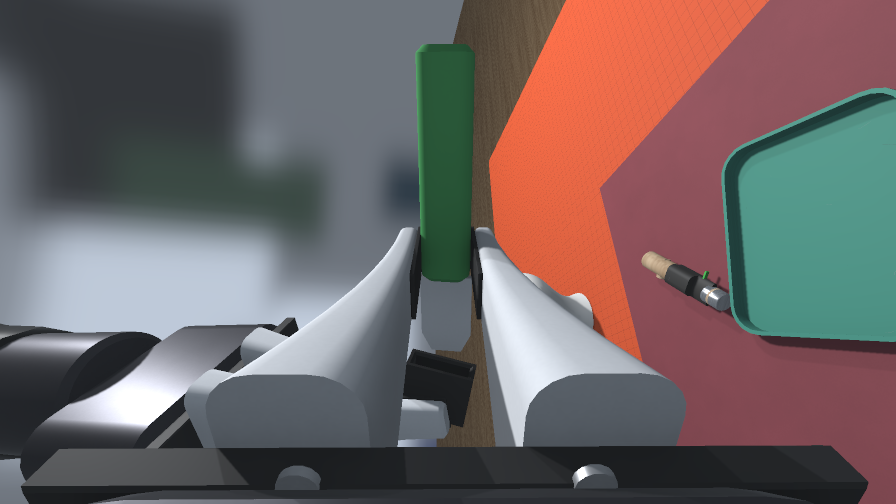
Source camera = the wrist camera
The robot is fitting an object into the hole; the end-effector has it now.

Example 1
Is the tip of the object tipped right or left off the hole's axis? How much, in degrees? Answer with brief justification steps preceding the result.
Tip at (446, 349)
50 mm back along its center line: (446, 227)
If it were straight, that would be at (467, 229)
The difference has a component of 22.0 px left
At about 2.98 px/mm, that's 22.0 / 2.98 = 7.4 mm
Its rear end leans asin(7.4 / 50) = 9° that way, so its tip points right
So: right, 9°

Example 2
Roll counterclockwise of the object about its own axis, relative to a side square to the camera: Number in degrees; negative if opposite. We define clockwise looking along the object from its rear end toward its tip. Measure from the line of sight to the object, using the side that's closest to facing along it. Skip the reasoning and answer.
-7

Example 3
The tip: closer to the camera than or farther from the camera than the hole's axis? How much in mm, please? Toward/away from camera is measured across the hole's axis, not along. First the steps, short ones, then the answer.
Tip at (446, 349), hole at (441, 364)
Gap along the axis ≈ 3.2 mm
Pushed straight in, it lands at (445, 356)
Its miss has a component of 8.4 px farther from the camera
Scale that way ≈ 1.69 px/mm
Offset = 8.4 / 1.69 = 5.0 mm
So: farther, 5.0 mm

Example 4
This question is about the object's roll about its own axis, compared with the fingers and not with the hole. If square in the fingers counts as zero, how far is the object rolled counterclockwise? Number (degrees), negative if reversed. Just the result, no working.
-7
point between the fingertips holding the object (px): (446, 245)
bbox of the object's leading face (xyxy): [431, 347, 461, 351]
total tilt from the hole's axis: 8°
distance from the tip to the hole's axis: 5.0 mm
